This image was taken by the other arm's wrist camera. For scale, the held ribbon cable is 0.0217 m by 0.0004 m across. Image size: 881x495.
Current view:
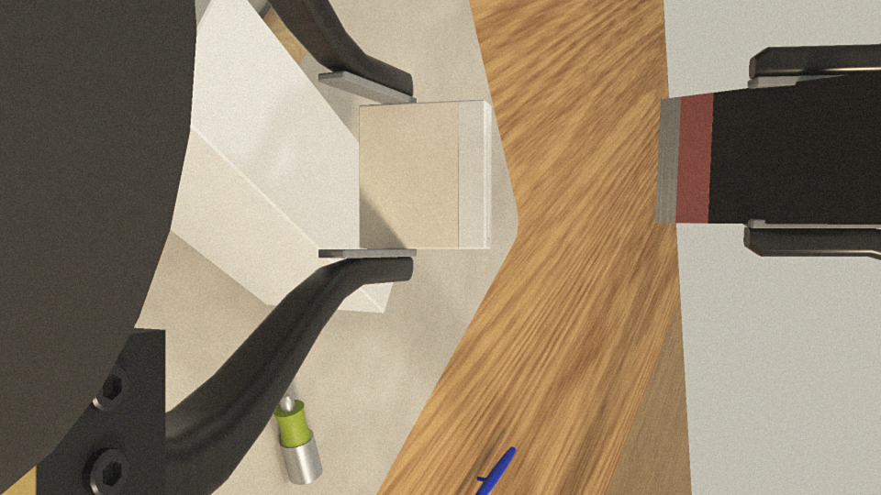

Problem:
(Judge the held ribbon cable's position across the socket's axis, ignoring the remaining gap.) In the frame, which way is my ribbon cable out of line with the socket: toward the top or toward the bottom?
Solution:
top

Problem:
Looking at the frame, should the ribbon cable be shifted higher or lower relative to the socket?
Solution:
Lower

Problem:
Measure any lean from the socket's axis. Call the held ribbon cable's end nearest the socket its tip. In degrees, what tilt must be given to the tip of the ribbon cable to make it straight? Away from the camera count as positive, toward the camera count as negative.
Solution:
-34.5°

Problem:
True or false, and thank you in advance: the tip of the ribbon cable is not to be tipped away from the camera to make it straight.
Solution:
True

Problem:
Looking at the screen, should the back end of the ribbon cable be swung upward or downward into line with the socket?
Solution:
downward

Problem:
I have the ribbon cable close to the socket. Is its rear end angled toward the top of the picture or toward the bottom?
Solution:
Top

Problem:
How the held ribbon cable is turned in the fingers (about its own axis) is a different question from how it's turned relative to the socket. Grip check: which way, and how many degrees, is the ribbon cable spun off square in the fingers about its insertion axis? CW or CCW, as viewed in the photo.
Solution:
CW 6.9°

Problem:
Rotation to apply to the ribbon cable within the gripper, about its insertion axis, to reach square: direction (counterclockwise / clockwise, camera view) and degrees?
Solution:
counterclockwise, 6.9°

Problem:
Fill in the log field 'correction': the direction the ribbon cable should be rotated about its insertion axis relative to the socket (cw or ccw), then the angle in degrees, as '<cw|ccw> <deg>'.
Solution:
ccw 1.6

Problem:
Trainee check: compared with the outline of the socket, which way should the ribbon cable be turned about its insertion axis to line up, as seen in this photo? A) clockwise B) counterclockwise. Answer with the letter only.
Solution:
B

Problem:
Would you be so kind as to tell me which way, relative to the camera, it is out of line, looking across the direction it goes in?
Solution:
Away from the camera
